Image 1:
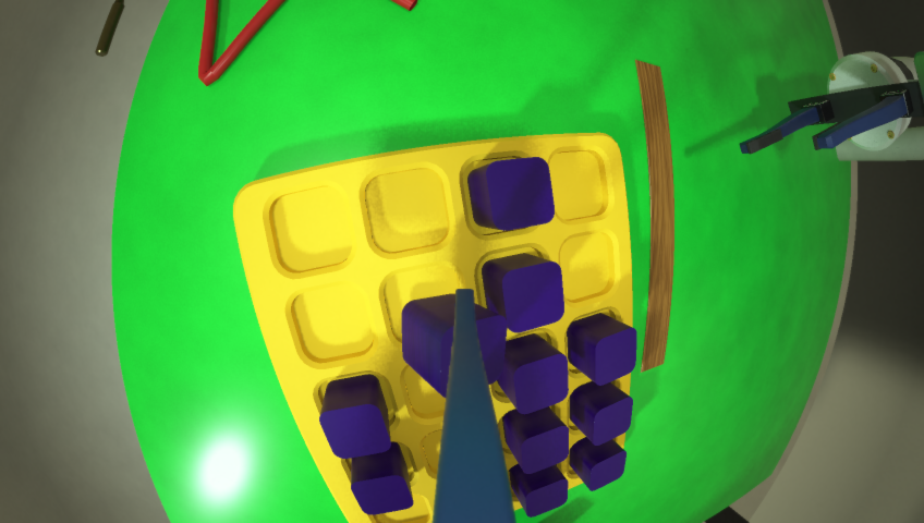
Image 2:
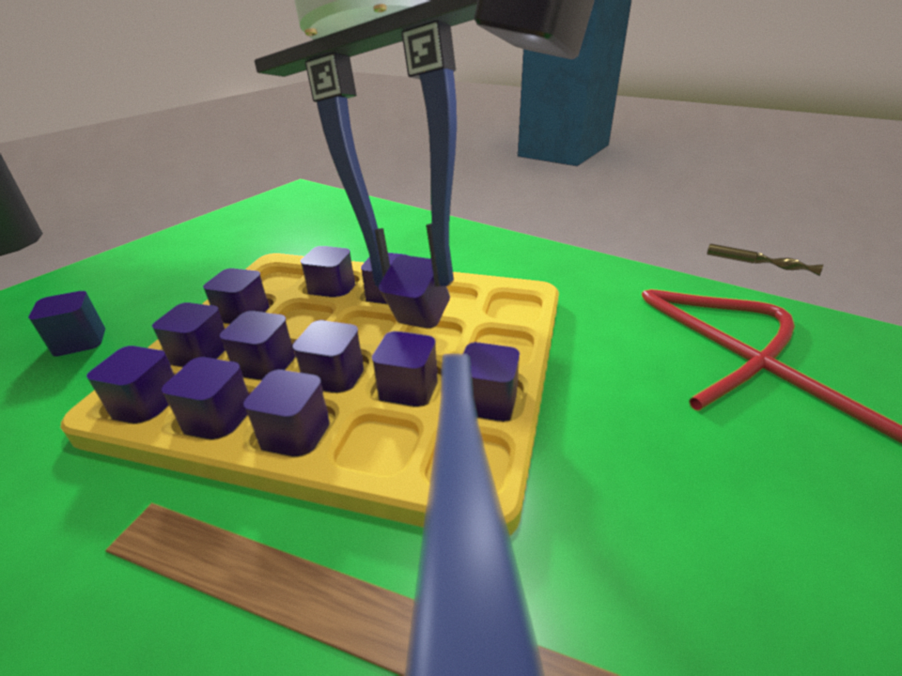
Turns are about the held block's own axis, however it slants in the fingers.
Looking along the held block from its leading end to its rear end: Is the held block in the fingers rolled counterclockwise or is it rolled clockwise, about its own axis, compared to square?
counterclockwise
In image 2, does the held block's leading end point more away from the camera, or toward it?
away
